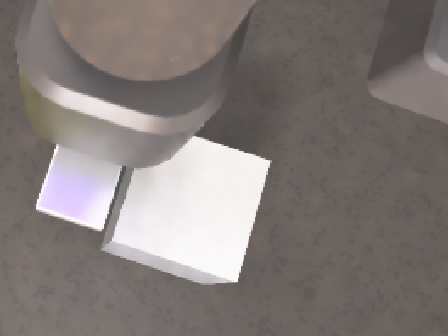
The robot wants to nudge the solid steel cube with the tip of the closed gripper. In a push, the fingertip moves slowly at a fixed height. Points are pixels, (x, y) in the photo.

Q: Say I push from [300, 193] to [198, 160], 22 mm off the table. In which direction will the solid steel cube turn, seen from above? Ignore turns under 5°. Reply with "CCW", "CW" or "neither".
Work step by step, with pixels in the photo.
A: In the photo, it goes mostly left.
The center of mass is at [178, 208].
The push's line passes above the center of mass.
Pushing left, above the center of mass, turns it counterclockwise.
Answer: CCW
